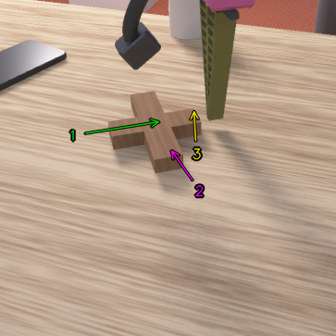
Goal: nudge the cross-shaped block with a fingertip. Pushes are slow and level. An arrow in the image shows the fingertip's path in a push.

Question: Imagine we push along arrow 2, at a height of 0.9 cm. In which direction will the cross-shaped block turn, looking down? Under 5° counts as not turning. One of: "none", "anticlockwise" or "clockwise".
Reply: none
